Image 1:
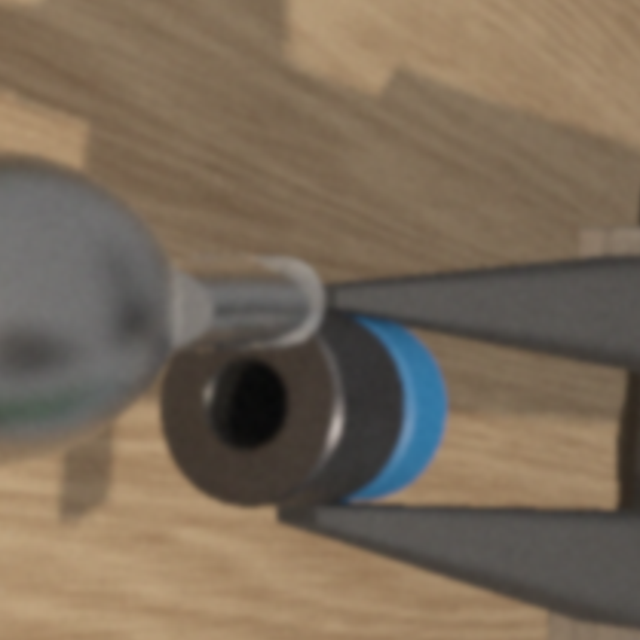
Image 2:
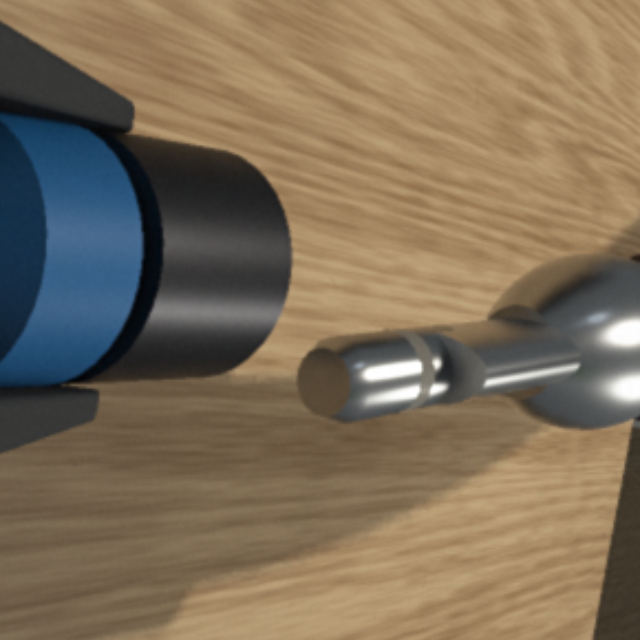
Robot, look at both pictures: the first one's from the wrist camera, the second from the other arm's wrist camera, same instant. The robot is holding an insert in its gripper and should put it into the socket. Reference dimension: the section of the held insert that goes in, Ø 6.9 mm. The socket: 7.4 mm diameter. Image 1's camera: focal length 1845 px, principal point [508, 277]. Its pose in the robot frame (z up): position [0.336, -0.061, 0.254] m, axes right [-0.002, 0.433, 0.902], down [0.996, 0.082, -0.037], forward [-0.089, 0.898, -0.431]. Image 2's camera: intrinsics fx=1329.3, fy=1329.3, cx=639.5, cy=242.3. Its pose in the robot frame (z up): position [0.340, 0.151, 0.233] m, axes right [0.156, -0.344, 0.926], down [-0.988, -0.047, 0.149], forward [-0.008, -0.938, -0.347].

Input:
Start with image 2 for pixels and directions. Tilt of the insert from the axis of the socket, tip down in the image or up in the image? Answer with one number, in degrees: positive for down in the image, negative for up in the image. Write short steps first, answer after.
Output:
Tip at [323, 382]
30 mm back along its center line: [533, 349]
If it were straight, that would be at [515, 371]
The difference has a component of 22.0 px up in the image
At about 10.23 px/mm, that's 22.0 / 10.23 = 2.2 mm
Its rear end leans asin(2.2 / 30) = 4° that way, so its tip points down in the image
Answer: 4
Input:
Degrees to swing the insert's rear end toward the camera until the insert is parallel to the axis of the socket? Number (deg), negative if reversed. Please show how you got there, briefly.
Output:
Tip at [323, 382]
30 mm back along its center line: [533, 349]
If it were straight, that would be at [515, 371]
The difference has a component of 18.7 px toward the camera
At about 8.92 px/mm, that's 18.7 / 8.92 = 2.1 mm
Its rear end leans asin(2.1 / 30) = 4° that way, so its tip points away from the camera
Answer: -4
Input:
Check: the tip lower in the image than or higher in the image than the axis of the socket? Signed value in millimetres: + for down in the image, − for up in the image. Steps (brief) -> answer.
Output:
Tip at [323, 382], socket at [203, 262]
Gap along the axis ≈ 6.7 mm
Pushed straight in, it lands at [265, 385]
Its miss has a component of 122.8 px down in the image
Scale that way ≈ 13.46 px/mm
Offset = 122.8 / 13.46 = 9.1 mm
Answer: 9.1
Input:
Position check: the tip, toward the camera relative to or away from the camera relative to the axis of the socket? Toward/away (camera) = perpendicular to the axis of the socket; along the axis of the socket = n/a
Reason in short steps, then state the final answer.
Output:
Image 2: tip at [323, 382], socket at [203, 262]
Image 1: tip at [290, 300], socket at [246, 404]
Let g be the gap along the axis, d the offset away from image 2's camera, and s the offset downward in image 2
s ≈ 9.1 mm
In image 2 it looks 9.5 mm out along the axis: 0.68 g - 0.73 d + 0.05 s = 9.5
In image 1 it looks -3.1 mm out along the axis: 0.49 g + 0.86 d - 0.11 s = -3.1
Solving: g = 6.6 mm, d = -6.2 mm
Answer: toward
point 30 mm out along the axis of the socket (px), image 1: [28, 395]
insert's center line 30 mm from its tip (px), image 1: [91, 304]
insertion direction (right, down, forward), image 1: [0.36, 0.08, 0.93]
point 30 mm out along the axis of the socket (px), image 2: [425, 276]
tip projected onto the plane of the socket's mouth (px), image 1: [329, 306]
